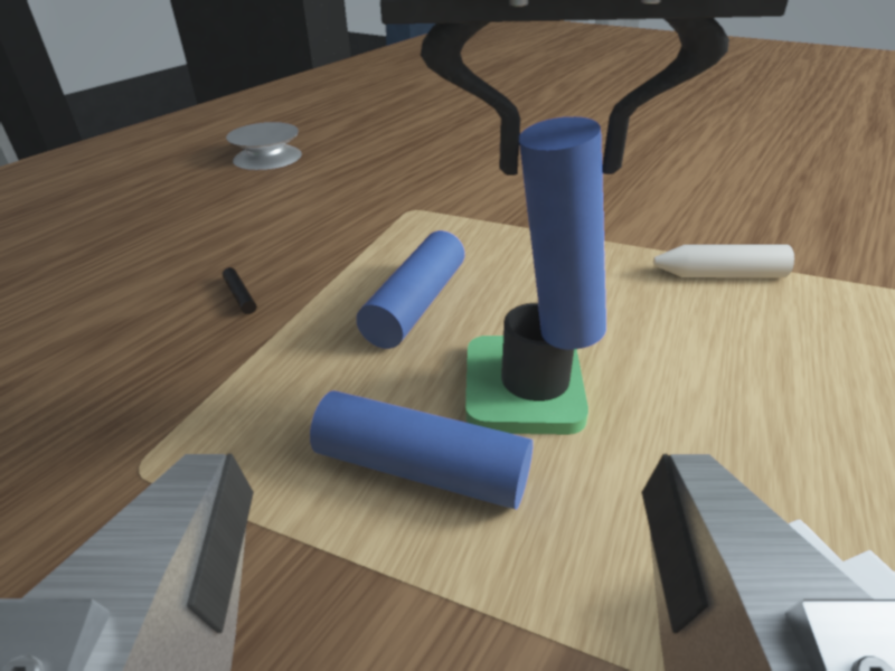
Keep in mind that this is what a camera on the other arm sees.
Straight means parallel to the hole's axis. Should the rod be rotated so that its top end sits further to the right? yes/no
yes
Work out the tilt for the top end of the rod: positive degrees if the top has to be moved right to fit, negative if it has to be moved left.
+9°
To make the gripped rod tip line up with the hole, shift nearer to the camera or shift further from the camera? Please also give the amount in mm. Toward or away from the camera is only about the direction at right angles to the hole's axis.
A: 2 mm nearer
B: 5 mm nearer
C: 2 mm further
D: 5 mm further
D
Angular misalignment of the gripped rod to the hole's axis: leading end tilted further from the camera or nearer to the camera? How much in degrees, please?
Further, 4°
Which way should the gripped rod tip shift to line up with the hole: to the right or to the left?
Left
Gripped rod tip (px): (573, 328)
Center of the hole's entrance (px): (540, 322)
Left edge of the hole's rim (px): (509, 319)
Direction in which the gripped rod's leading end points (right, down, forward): [0.19, 0.76, 0.62]
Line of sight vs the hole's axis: 54°
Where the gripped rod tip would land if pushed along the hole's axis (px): (572, 333)
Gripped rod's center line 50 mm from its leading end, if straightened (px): (588, 212)
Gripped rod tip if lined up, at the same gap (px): (540, 317)
